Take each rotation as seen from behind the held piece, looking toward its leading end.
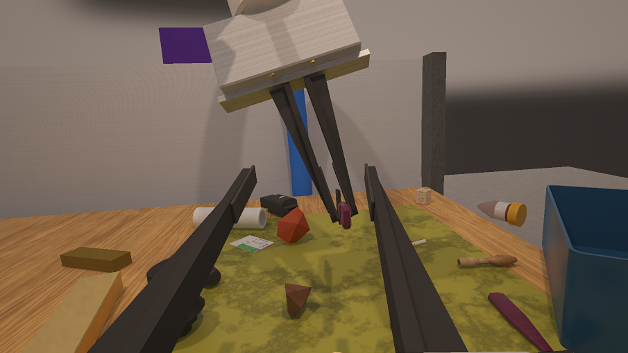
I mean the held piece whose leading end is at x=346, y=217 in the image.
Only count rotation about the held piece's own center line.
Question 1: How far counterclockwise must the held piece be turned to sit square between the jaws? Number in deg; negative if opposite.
-16.1
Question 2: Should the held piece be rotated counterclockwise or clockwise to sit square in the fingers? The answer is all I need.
Clockwise
